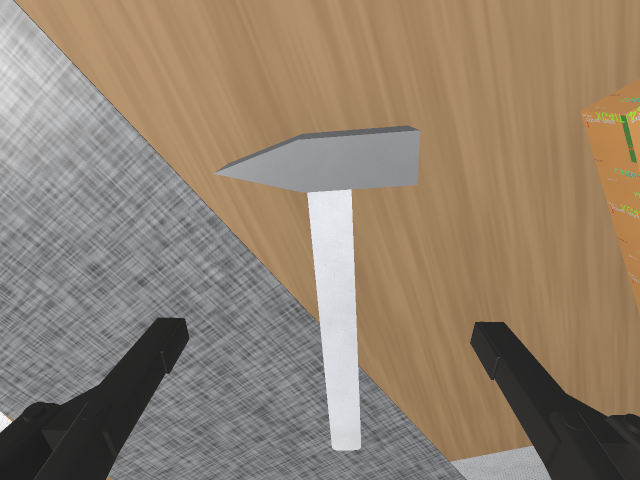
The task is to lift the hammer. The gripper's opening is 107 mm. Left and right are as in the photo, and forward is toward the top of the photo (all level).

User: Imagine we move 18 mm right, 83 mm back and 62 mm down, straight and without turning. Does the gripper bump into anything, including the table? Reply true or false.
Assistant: false

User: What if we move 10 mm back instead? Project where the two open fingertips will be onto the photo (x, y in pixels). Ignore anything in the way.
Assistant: (192, 348) and (467, 353)

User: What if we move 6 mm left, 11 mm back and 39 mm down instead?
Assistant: (211, 294) and (424, 296)

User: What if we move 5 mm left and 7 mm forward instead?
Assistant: (170, 312) and (461, 316)

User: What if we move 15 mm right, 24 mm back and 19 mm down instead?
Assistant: (244, 342) and (477, 346)

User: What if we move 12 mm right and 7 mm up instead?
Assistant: (212, 341) and (513, 345)

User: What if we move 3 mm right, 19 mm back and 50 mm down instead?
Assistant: (235, 296) and (432, 298)

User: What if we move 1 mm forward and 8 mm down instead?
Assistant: (194, 313) and (465, 316)

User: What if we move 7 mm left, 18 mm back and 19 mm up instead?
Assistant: (154, 404) and (462, 411)
